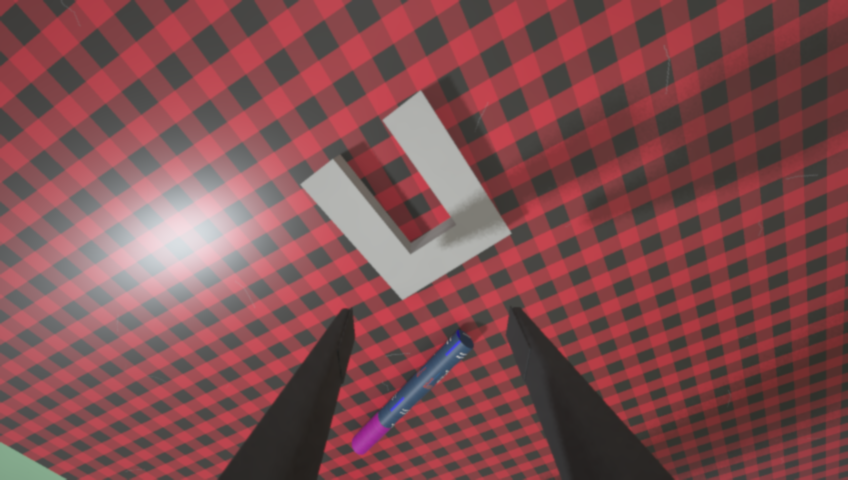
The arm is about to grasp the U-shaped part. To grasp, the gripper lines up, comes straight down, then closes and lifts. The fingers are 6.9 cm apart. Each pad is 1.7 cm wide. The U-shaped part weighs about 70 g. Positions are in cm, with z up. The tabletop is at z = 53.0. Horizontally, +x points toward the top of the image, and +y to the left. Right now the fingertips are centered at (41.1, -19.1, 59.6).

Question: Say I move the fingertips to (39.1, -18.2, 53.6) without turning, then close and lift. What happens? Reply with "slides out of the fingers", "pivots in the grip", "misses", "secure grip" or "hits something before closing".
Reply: slides out of the fingers

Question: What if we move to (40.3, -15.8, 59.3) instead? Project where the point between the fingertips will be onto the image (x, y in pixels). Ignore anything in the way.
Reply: (360, 333)

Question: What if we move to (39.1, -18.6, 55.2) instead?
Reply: (420, 300)

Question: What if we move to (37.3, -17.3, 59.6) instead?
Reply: (394, 383)

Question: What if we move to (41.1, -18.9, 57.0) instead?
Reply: (425, 290)
